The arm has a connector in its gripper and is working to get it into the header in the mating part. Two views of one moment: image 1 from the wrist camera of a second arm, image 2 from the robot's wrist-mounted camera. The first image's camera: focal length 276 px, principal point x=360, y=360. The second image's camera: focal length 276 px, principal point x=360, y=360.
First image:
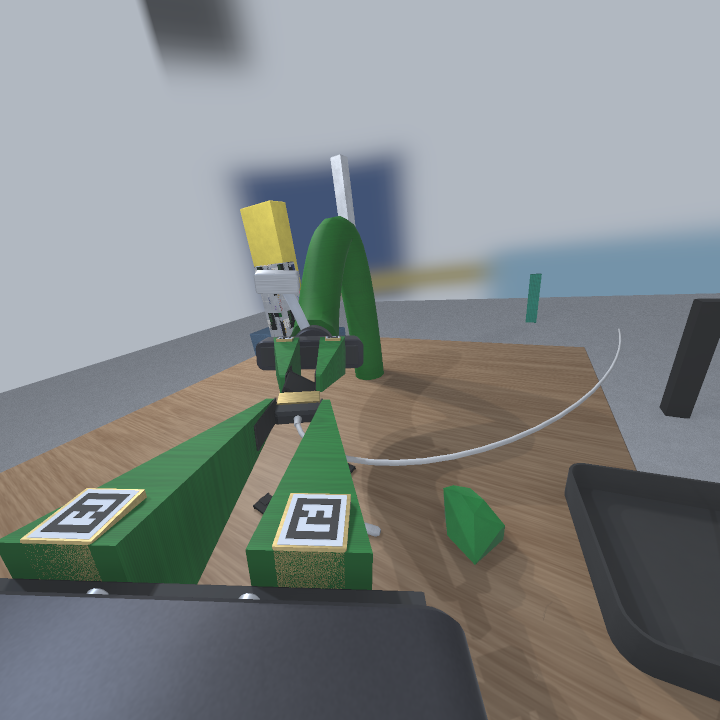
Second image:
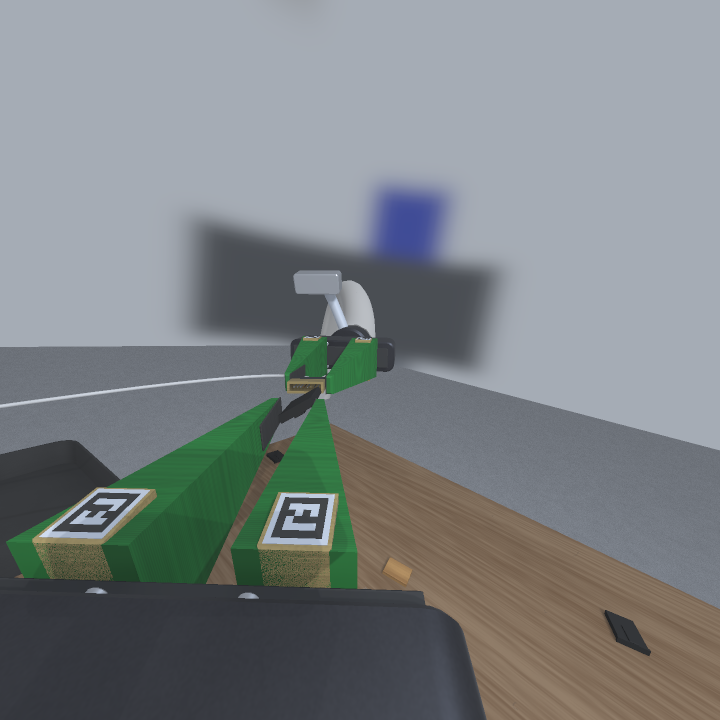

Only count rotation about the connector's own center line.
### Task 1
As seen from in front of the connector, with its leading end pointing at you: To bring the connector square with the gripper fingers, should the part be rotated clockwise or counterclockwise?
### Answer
Counterclockwise
